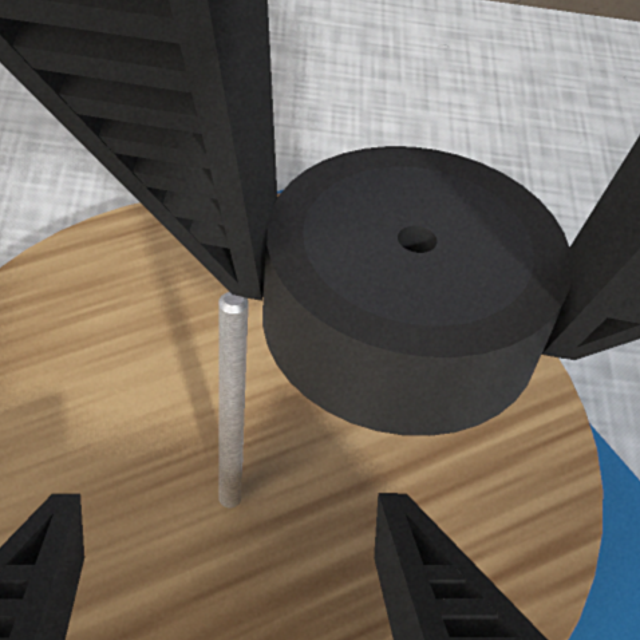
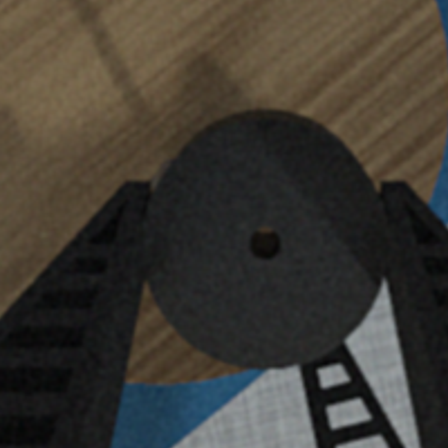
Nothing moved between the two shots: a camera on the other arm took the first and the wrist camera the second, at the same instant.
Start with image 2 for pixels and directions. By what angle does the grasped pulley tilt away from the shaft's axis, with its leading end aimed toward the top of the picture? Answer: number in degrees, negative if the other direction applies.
0
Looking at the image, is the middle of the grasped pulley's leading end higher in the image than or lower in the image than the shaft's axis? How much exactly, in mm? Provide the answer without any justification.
1.0 mm higher
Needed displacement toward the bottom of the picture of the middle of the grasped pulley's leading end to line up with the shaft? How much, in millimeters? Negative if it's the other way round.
1.0
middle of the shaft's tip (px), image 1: (233, 298)
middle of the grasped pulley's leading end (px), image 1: (397, 324)
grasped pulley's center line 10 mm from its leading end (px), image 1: (408, 279)
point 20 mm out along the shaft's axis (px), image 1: (235, 203)
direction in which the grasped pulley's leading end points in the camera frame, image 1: [-0.01, 0.68, 0.73]
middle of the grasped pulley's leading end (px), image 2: (265, 217)
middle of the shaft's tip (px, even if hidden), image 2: (130, 222)
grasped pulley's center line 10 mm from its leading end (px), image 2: (265, 231)
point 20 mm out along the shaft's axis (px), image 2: (109, 252)
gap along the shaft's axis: 0.3 mm
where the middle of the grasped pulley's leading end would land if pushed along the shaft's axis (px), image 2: (265, 217)
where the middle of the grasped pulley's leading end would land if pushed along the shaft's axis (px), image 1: (397, 325)
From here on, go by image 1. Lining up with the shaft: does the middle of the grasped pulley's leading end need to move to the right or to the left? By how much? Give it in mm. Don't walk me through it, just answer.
25.8 mm left
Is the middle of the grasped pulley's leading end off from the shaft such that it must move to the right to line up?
no
